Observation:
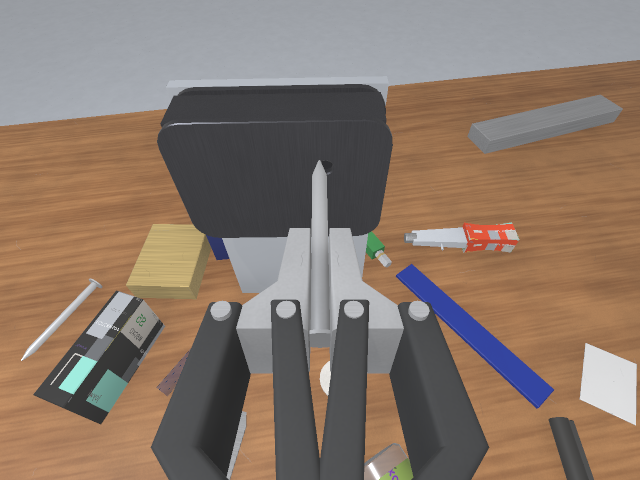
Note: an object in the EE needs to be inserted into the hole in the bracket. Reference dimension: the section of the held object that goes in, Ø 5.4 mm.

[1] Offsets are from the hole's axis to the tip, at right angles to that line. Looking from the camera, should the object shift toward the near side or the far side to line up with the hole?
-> Far side
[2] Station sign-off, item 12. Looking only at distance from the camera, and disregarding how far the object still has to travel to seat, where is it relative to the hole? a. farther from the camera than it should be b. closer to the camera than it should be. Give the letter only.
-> b
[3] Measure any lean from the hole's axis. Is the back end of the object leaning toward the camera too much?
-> No
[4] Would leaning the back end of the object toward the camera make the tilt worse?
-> No
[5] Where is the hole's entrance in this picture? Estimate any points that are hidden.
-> (325, 167)
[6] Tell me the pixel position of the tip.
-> (319, 160)
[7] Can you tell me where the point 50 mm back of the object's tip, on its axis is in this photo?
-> (320, 274)
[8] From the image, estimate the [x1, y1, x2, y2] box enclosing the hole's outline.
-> [317, 161, 333, 173]
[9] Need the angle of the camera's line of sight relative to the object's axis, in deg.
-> 43°
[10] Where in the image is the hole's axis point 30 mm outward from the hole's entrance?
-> (326, 219)
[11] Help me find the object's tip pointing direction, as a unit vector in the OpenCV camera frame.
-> [-0.01, -0.82, 0.57]
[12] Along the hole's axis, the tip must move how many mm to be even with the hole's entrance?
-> 11.6 mm
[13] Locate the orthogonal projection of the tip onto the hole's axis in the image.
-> (325, 186)
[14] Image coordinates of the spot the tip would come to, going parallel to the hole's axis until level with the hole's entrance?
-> (319, 142)
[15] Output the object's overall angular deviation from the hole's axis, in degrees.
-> 4°
